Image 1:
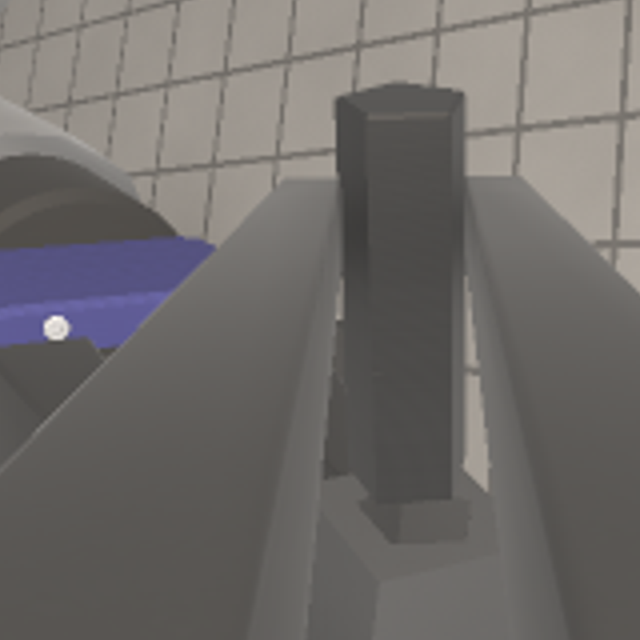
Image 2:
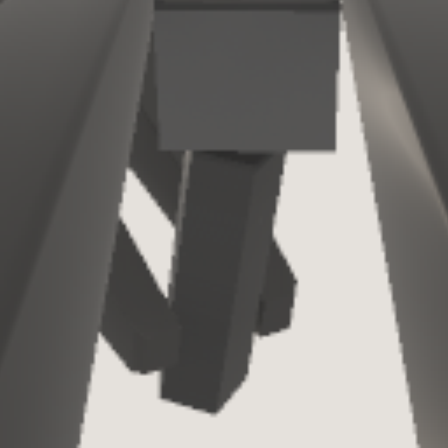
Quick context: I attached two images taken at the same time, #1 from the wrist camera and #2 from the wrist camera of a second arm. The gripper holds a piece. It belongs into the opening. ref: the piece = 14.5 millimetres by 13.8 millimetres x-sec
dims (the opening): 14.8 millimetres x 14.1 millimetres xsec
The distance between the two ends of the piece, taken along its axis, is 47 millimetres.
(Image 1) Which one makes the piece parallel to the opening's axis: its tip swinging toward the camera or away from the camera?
Toward

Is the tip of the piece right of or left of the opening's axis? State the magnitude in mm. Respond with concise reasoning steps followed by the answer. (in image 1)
Tip at (409, 475), opening at (417, 513)
Gap along the axis ≈ 5.6 mm
Pushed straight in, it lands at (404, 516)
Its miss has a component of 13.4 px left
Scale that way ≈ 8.14 px/mm
Offset = 13.4 / 8.14 = 1.6 mm
So: Left, 1.6 mm

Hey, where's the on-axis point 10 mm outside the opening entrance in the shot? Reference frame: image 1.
(427, 441)

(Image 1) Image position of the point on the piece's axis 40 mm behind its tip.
(403, 163)

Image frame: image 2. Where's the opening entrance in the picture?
(249, 101)

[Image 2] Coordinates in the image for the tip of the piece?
(234, 134)

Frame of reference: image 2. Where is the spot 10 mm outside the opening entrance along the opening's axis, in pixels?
(249, 159)

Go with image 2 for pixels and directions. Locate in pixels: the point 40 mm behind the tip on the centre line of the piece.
(203, 344)

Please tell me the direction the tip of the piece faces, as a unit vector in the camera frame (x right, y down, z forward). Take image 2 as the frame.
[0.13, -0.89, -0.44]

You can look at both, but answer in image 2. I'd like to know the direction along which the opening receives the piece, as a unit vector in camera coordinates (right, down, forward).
[0.00, -0.88, -0.47]

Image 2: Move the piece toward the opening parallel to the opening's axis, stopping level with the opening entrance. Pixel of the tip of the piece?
(234, 101)

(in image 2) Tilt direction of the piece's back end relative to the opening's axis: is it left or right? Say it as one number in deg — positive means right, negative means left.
-7

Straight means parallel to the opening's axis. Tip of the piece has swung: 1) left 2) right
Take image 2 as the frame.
2
